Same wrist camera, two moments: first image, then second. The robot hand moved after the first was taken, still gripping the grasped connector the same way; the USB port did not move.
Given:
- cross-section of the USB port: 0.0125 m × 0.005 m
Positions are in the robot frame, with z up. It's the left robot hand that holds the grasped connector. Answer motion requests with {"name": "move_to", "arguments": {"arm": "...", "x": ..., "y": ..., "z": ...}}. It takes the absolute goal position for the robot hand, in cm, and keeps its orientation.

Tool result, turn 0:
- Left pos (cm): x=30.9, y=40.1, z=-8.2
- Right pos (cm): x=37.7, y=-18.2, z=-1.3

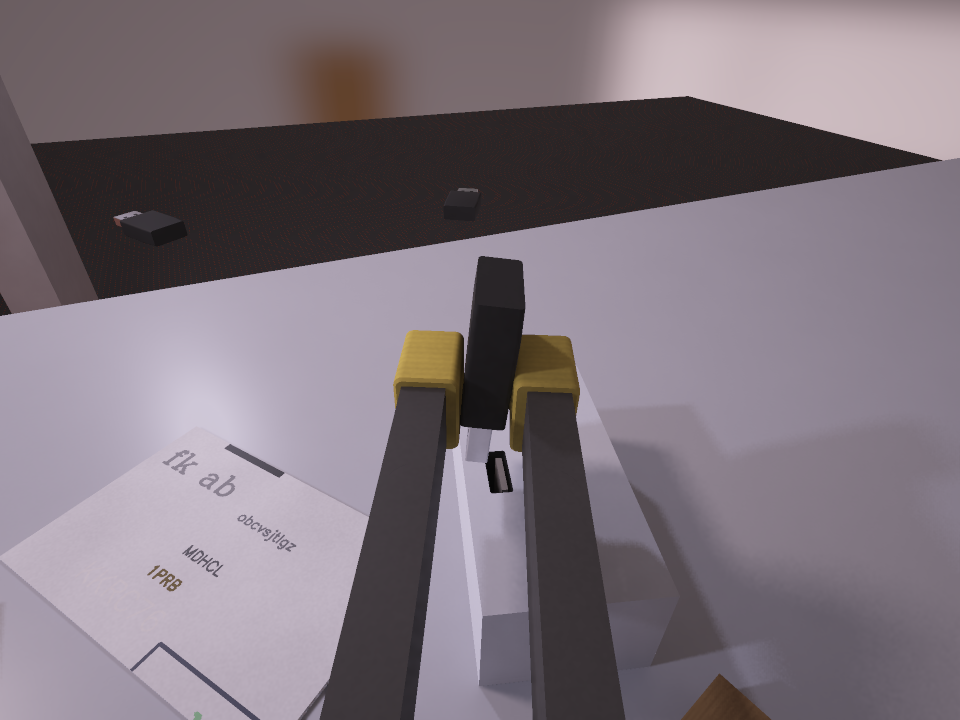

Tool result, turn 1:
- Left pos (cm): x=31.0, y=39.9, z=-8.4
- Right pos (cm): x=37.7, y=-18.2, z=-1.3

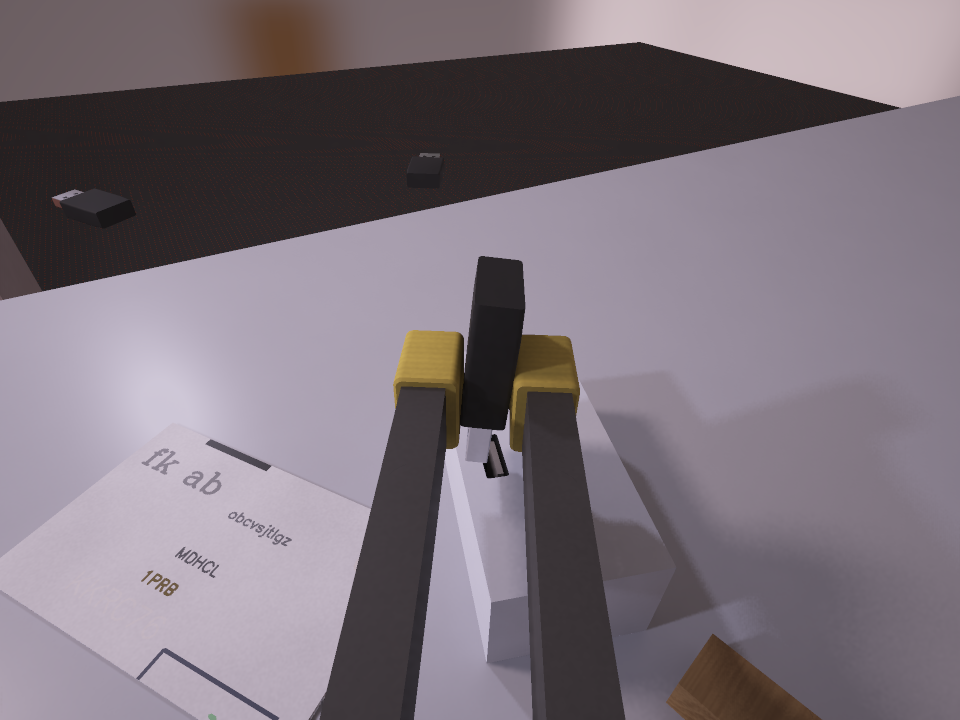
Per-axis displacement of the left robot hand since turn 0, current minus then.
x=0.1, y=-0.2, z=-0.2
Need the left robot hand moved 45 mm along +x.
{"name": "move_to", "arguments": {"arm": "left", "x": 35.5, "y": 39.9, "z": -8.4}}
